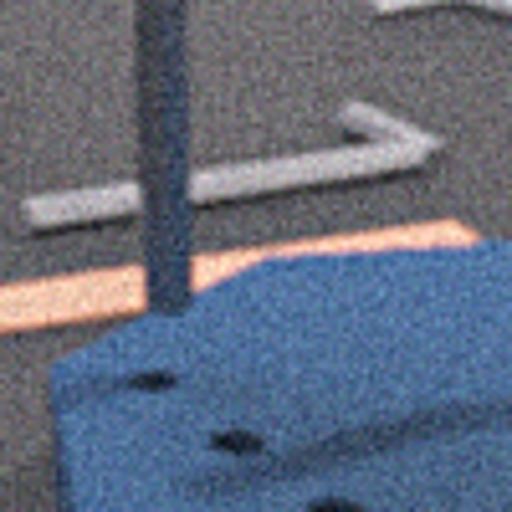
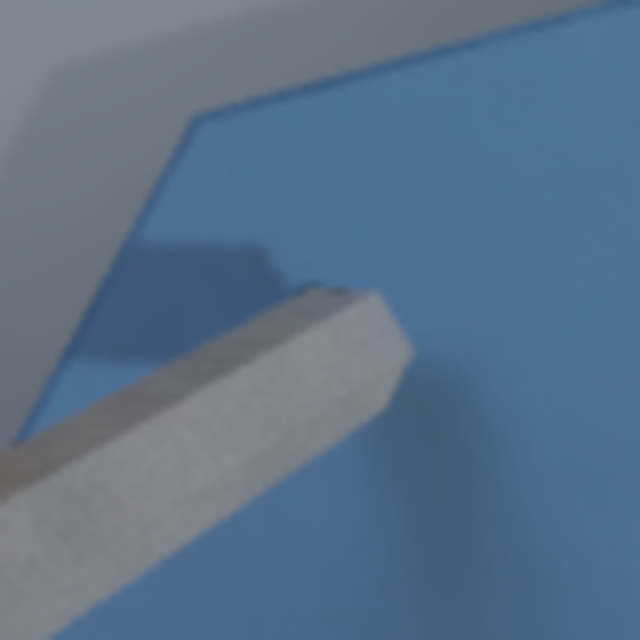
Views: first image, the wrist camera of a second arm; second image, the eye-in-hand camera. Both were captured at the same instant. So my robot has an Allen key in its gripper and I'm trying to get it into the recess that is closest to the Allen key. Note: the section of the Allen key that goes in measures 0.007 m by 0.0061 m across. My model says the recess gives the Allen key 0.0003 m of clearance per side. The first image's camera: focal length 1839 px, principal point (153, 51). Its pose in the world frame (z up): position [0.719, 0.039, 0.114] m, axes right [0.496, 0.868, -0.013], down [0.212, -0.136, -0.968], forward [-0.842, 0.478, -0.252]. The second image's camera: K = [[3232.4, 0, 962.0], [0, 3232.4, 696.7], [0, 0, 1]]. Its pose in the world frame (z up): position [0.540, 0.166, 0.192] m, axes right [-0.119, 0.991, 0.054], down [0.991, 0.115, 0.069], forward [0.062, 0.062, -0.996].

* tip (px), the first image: (168, 302)
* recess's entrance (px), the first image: (153, 380)
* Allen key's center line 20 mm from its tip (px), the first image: (163, 170)
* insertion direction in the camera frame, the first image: [0.01, 0.97, 0.25]
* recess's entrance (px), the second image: (331, 350)
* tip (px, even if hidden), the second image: (349, 348)
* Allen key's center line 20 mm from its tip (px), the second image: (203, 435)
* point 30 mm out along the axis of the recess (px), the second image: (236, 324)
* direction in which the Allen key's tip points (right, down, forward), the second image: [0.15, -0.30, 0.94]
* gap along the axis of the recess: 9.8 mm
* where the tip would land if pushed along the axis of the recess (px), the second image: (374, 355)
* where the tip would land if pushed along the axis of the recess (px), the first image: (169, 376)
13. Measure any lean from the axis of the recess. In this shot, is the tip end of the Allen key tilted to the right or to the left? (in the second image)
It's tilted to the right.
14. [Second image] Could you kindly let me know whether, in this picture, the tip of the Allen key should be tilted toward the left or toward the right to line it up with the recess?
The tip should be tilted toward the left.
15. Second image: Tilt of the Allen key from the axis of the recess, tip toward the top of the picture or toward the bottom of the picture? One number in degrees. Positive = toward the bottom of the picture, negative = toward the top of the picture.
-13
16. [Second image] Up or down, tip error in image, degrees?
Up 13°
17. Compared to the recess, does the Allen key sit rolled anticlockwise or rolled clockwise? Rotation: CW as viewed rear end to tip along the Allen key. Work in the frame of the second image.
anticlockwise
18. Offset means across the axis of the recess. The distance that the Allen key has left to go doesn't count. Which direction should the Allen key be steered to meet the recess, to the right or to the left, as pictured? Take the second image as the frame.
It should be steered to the left.
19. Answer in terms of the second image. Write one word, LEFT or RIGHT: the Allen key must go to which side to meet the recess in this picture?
LEFT
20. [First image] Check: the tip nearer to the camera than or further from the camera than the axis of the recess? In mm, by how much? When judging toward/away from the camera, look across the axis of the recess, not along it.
1.1 mm further
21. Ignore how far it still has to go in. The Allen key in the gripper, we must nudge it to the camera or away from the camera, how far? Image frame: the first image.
To the camera, 1.1 mm.
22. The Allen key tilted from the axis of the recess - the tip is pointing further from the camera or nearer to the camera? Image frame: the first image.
further
